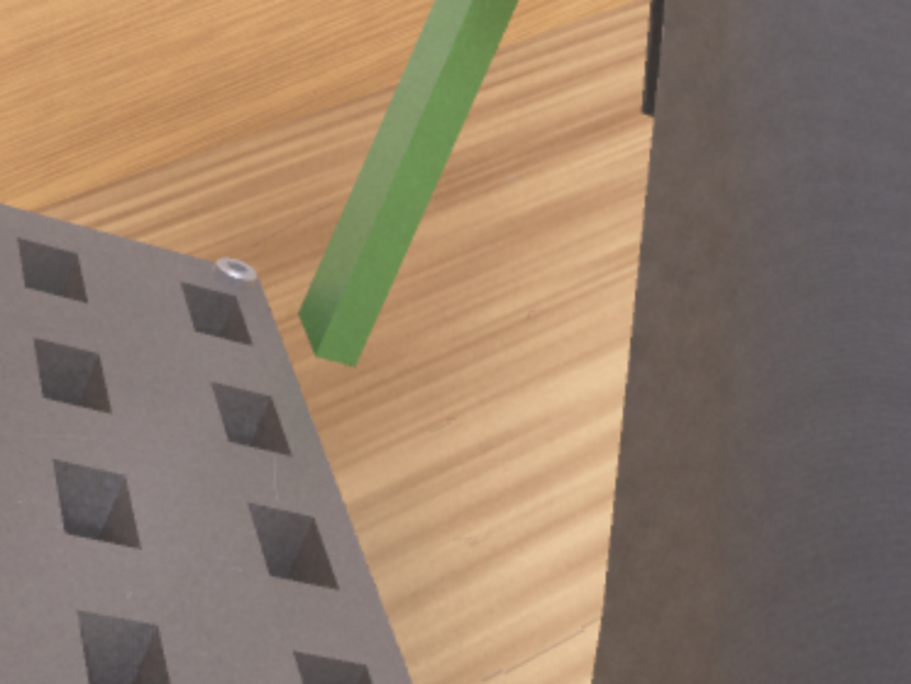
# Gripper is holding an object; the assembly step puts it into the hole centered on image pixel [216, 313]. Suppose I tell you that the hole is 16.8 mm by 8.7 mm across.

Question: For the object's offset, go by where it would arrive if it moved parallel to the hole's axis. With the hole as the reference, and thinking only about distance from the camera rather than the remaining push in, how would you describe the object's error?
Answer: Further from the camera than the target

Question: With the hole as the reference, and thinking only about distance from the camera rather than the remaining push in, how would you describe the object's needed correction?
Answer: Closer to the camera

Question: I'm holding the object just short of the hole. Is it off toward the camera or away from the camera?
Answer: It's off away from the camera.

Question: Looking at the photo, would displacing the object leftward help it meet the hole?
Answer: Yes

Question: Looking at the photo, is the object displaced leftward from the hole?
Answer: No

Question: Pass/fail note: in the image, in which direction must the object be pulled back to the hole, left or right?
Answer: Left
